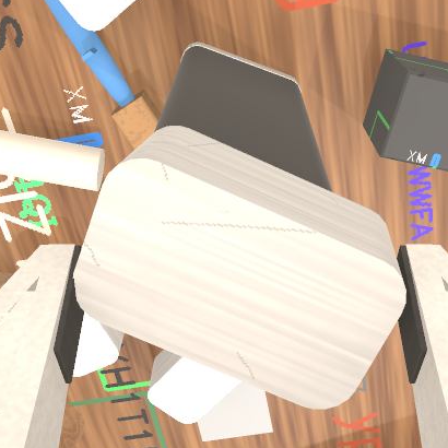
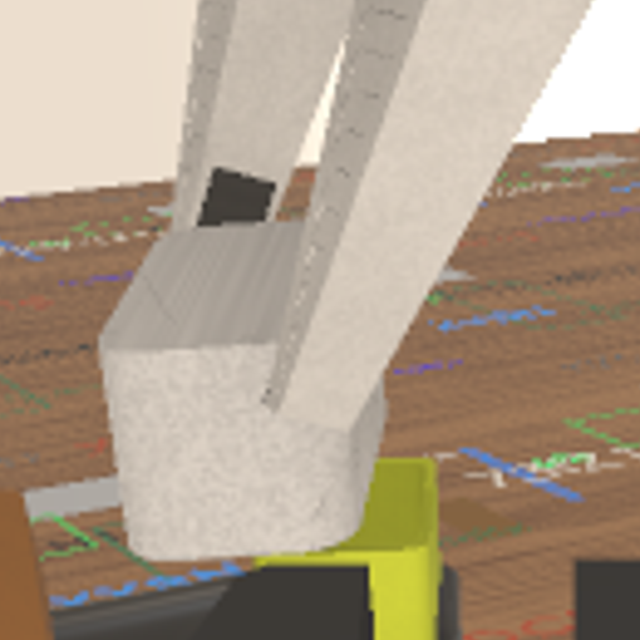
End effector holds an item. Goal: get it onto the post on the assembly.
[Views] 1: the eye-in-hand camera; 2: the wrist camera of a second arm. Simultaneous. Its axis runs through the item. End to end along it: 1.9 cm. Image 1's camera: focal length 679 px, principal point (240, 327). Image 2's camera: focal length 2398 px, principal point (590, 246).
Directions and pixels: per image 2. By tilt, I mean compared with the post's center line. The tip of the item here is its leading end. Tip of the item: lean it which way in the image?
Left

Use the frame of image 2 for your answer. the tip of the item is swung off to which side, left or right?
right

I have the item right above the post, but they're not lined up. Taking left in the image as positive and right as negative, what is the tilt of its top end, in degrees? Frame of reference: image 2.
4°

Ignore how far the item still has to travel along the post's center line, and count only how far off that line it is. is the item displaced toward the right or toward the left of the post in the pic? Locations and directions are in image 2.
toward the left

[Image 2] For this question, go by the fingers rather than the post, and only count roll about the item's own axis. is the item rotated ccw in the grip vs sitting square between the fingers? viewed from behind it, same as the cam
no

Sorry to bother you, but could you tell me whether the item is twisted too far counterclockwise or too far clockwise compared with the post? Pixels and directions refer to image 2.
Clockwise

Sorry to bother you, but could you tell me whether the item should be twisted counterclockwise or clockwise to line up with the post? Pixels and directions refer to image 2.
Counterclockwise

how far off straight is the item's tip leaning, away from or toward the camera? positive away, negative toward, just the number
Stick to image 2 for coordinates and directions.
+7°

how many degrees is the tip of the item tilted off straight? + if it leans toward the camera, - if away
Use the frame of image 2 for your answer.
-7°
